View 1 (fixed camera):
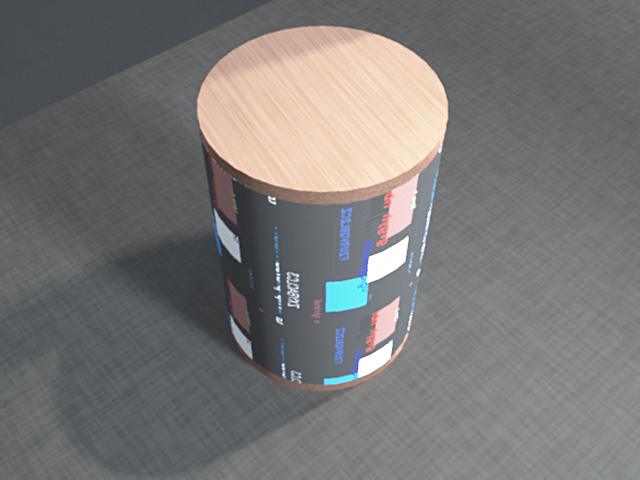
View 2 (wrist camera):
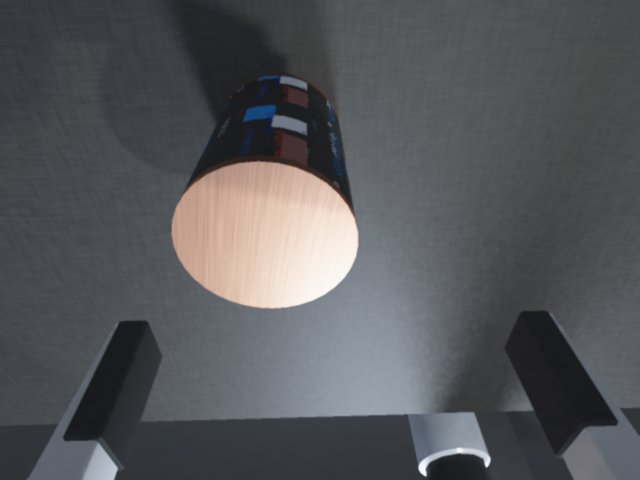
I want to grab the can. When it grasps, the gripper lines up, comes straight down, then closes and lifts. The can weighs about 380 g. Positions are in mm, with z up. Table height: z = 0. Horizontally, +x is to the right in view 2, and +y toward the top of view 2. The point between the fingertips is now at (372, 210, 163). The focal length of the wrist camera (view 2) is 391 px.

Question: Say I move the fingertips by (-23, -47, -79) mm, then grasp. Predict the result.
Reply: It slips out as the fingers close.
